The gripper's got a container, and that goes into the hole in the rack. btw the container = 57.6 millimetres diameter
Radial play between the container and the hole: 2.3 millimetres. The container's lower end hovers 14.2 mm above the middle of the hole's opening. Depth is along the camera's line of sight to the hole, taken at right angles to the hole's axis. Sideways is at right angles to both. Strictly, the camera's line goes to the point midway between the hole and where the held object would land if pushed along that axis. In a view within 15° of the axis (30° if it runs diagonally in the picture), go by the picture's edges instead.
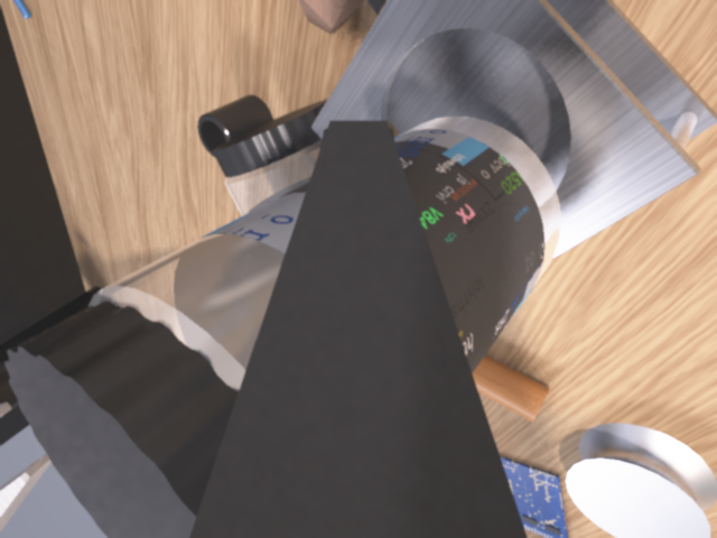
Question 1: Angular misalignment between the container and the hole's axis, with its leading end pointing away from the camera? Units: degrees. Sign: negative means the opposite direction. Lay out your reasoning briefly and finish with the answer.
If it were straight, the container would be seen about 38° from end-on
It's seen about 34° from end-on
Its tail end leans 38 - 34 = 4° towards the camera, so its leading end points away from the camera
Final answer: 4
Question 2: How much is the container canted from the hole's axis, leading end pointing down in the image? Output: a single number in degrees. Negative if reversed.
3
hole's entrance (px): (465, 138)
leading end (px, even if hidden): (464, 211)
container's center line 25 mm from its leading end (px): (423, 246)
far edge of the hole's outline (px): (411, 193)
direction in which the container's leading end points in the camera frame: [0.57, -0.45, 0.69]
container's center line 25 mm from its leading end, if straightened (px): (423, 254)
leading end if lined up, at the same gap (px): (444, 156)
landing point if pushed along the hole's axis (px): (483, 191)
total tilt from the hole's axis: 6 degrees
